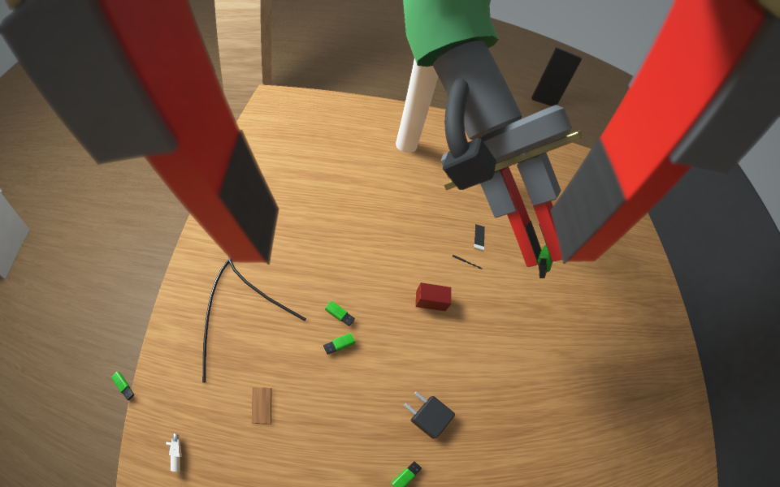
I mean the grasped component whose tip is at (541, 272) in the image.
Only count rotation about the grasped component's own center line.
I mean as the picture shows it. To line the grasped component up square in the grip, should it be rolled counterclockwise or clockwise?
counterclockwise

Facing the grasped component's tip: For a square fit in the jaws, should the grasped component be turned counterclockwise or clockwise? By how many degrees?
16° counterclockwise

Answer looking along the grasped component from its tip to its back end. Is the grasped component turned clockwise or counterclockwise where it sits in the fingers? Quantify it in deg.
16° clockwise
